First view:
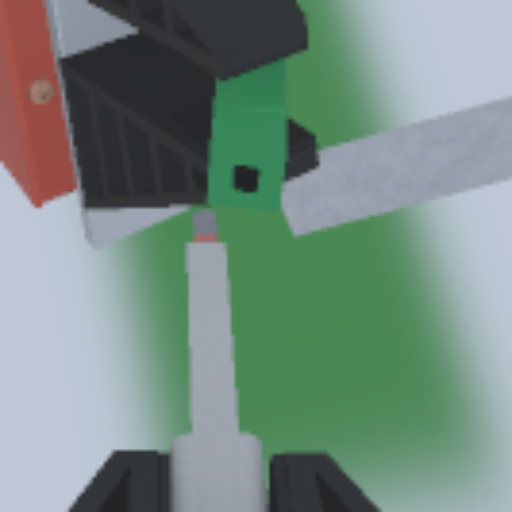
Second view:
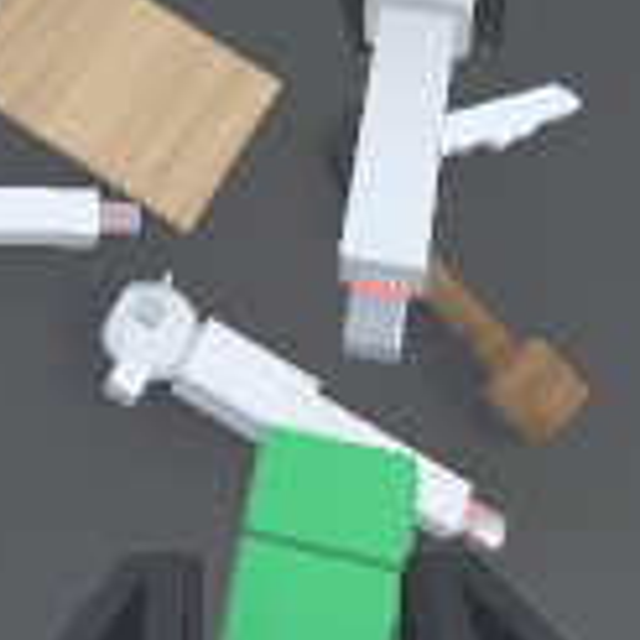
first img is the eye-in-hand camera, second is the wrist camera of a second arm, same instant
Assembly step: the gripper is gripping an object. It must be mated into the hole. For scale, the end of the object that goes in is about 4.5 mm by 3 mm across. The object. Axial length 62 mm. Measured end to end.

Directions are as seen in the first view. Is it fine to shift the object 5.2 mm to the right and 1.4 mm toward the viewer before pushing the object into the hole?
Not yet. Swing the object's back end 6 degrees to the left, pivoting on its tip. Turn it 3 degrees clockwise, as seen from its back end. Then make that move, and slide it straight in.
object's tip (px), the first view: (204, 221)
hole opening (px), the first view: (245, 179)
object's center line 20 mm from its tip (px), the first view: (211, 359)
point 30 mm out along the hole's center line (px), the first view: (236, 385)
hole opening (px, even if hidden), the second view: (343, 454)
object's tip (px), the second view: (370, 352)
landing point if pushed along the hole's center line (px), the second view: (356, 442)
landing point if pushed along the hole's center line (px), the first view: (208, 182)
